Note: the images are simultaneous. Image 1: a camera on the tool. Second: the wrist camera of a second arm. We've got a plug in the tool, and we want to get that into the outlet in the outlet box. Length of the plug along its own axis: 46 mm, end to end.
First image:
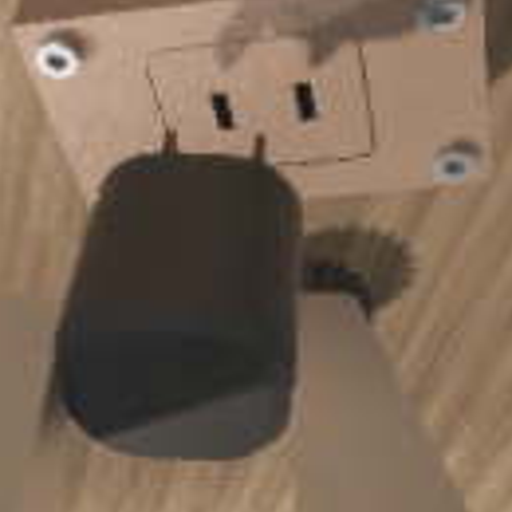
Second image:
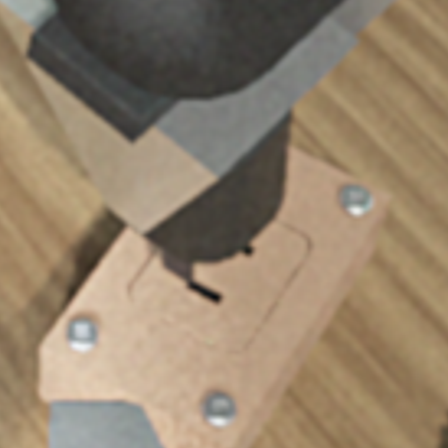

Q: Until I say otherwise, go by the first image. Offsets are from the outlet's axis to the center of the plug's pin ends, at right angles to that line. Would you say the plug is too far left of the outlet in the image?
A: Yes
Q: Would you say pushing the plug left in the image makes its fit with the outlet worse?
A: Yes
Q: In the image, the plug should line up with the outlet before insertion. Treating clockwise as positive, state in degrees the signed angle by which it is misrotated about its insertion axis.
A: +9°
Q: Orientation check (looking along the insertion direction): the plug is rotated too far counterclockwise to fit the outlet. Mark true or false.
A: False
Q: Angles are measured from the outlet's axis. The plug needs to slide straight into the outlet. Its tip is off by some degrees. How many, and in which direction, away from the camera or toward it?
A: 5 degrees, away from the camera.
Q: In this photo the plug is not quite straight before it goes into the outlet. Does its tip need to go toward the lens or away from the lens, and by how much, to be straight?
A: Toward the lens, 5°
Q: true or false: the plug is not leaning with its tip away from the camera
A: false
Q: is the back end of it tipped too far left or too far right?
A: left
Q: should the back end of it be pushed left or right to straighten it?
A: right
